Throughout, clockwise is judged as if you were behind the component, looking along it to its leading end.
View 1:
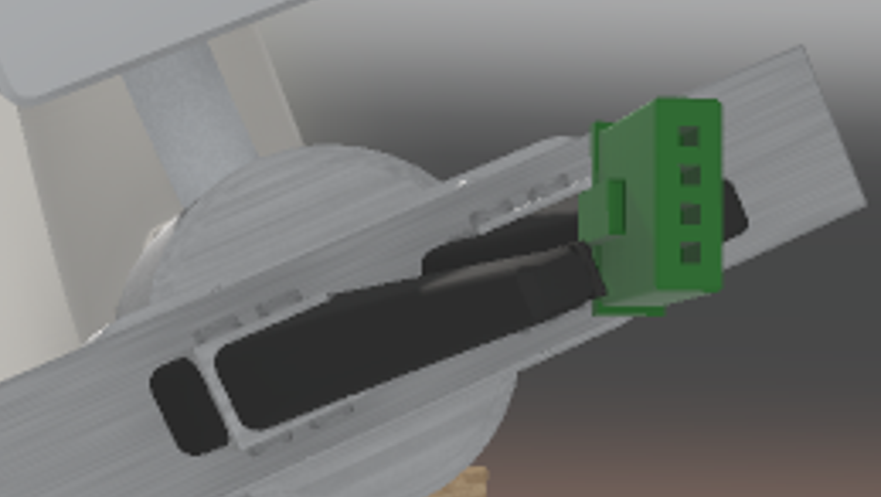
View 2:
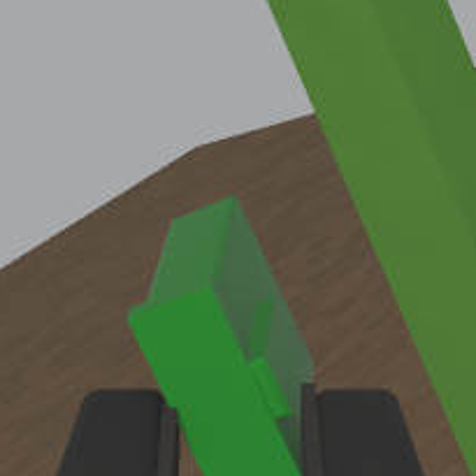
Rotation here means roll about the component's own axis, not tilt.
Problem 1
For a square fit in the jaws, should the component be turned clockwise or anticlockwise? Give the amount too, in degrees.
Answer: Clockwise, 24°
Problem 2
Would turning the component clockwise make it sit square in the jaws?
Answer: Yes
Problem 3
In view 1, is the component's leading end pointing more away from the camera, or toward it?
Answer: Toward
